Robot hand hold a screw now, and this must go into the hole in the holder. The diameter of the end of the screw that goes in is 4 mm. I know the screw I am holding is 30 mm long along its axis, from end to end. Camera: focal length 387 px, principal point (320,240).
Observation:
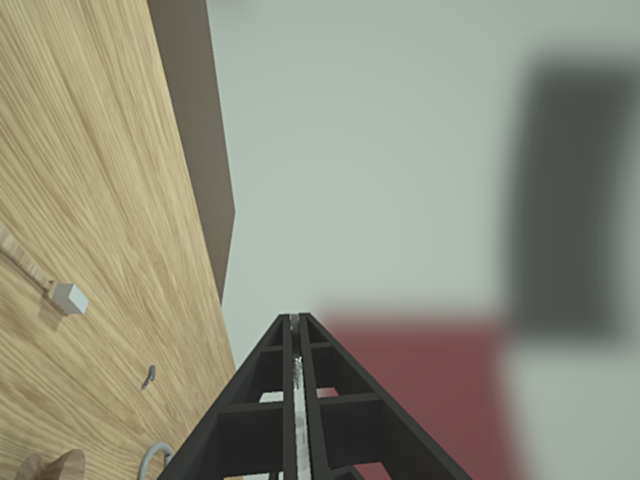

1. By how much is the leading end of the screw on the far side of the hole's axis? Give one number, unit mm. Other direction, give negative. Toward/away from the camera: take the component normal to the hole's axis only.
3.4

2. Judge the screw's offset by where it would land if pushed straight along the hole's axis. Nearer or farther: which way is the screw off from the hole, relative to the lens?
Farther

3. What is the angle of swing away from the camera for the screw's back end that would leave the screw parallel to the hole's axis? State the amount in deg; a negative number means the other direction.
0

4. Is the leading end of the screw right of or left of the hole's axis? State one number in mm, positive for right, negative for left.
-0.5
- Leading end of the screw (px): (295,386)
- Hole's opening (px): (298,421)
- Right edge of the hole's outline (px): (303,421)
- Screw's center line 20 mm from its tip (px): (295,345)
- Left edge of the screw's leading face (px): (290,386)
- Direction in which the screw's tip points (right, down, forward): [-0.03, 0.87, 0.49]
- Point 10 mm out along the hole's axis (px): (297,404)
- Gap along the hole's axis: 15.7 mm
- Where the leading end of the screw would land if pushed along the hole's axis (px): (296,414)
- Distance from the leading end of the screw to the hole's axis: 3.4 mm
